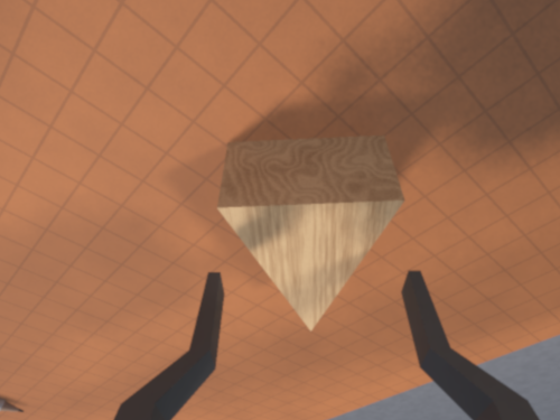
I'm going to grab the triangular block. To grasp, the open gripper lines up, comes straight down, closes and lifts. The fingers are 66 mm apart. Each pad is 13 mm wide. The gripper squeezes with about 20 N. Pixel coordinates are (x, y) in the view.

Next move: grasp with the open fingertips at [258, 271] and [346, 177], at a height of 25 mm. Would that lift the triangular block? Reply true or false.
false
